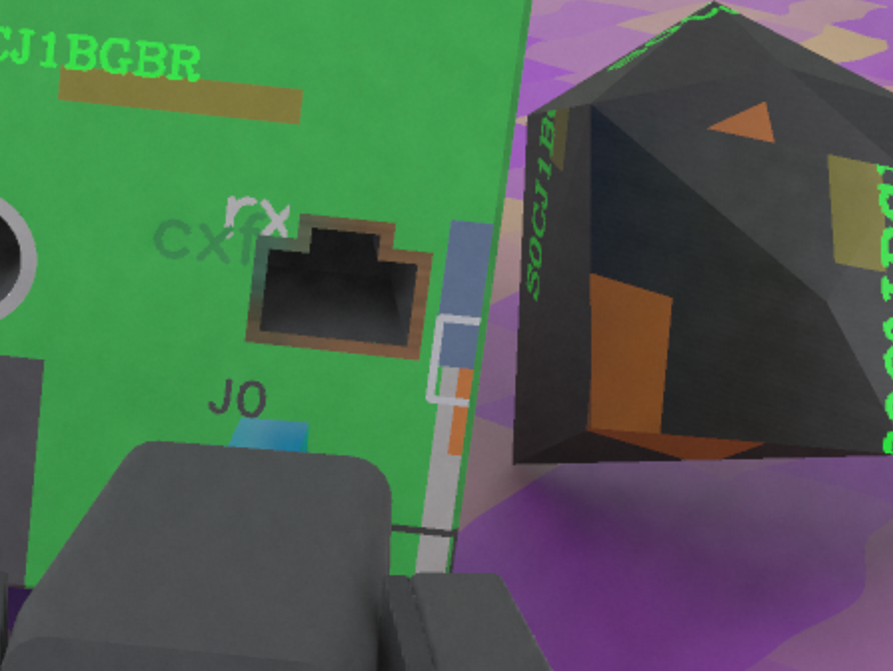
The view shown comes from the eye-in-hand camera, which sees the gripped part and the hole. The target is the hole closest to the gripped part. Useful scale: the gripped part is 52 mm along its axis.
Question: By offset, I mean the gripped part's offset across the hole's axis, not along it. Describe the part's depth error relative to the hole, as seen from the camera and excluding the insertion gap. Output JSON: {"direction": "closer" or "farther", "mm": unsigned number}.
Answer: {"direction": "farther", "mm": 8}

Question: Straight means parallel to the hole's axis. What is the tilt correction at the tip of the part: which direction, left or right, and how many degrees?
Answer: Left, 6°

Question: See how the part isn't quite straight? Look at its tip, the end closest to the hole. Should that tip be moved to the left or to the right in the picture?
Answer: Left

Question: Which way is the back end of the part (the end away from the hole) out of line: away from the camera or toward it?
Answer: Toward it

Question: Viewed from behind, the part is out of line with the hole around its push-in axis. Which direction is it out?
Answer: Counterclockwise

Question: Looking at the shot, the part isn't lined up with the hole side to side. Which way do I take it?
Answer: Right
